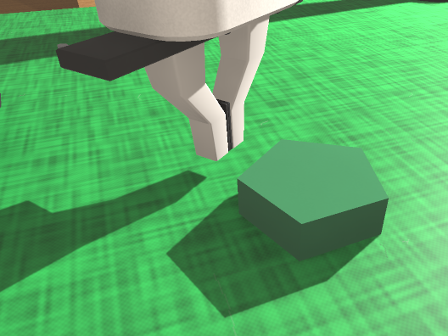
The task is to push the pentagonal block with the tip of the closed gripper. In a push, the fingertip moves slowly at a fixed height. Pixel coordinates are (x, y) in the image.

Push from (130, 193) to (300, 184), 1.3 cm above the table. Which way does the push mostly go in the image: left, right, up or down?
right

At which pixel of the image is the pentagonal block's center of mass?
(312, 192)

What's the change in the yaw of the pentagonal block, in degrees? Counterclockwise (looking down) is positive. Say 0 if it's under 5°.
0
